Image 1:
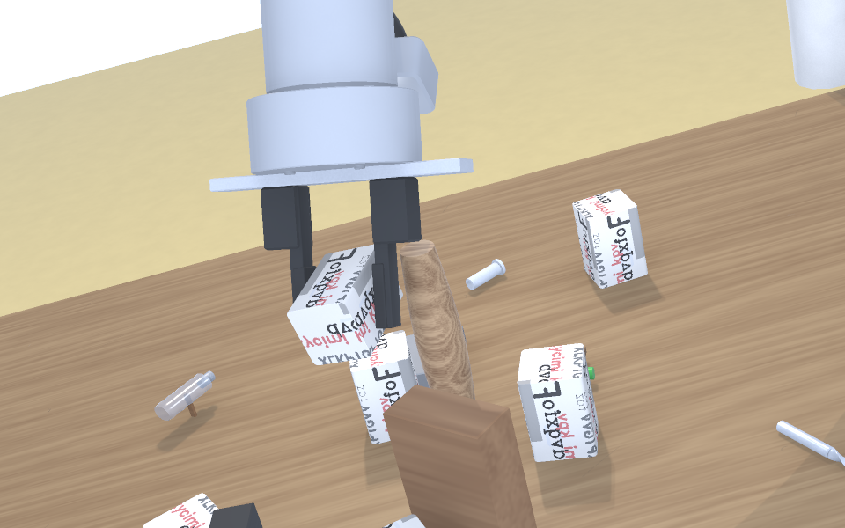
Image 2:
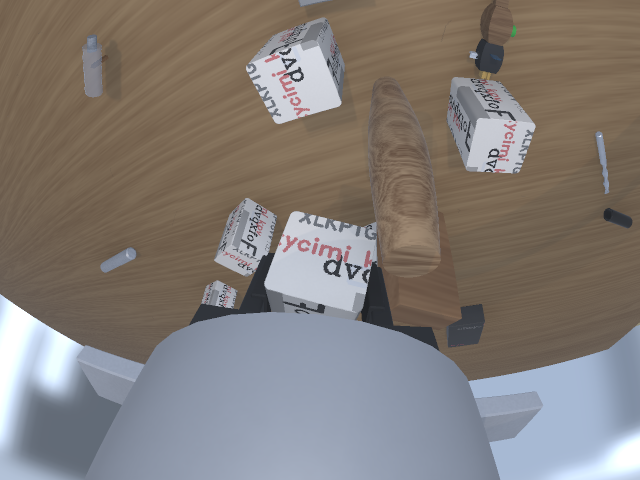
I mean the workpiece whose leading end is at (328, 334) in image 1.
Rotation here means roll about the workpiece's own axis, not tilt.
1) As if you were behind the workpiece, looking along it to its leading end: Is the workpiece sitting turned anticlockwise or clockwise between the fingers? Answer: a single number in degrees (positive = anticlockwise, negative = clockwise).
-9.1

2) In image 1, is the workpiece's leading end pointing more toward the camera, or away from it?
Toward

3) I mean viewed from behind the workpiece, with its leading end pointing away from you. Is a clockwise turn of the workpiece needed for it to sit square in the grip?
No

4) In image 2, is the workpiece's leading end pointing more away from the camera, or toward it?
Away
